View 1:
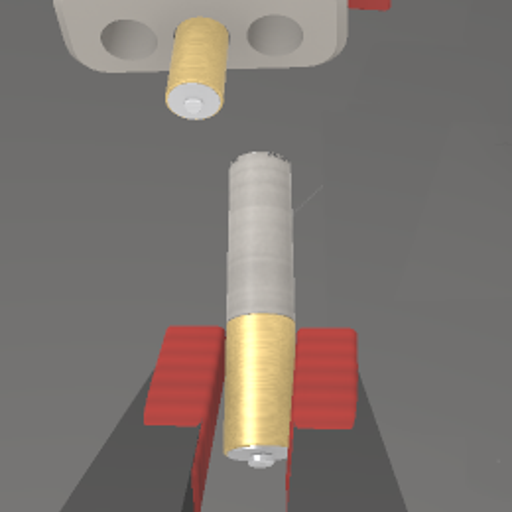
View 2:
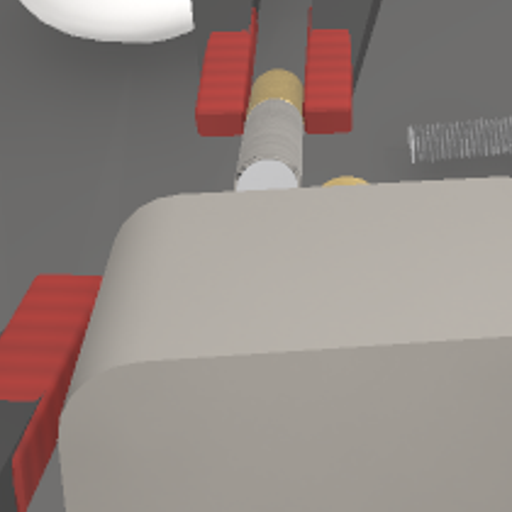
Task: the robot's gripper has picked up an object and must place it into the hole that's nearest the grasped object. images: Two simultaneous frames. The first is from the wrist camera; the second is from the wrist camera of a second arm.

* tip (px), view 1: x=260, y=164
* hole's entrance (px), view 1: x=275, y=35
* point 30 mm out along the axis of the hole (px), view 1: x=271, y=158
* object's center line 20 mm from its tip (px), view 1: x=260, y=280
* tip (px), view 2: x=267, y=189
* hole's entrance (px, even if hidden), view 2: x=235, y=294
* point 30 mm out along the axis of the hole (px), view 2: x=252, y=158
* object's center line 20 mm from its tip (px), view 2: x=272, y=140
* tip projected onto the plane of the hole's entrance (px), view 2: x=254, y=321
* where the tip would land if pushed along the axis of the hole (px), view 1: x=264, y=51
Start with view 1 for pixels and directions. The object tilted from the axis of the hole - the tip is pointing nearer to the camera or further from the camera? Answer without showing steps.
nearer
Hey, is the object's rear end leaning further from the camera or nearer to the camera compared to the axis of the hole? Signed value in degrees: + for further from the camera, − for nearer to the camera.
+11
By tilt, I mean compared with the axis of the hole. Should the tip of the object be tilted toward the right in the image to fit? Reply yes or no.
yes
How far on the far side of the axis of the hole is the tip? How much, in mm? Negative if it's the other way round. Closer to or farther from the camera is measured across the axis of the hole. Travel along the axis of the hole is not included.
+4
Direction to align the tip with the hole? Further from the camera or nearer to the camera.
nearer
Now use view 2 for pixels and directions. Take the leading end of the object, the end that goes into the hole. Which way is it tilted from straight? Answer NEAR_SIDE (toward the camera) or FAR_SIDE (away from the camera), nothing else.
NEAR_SIDE
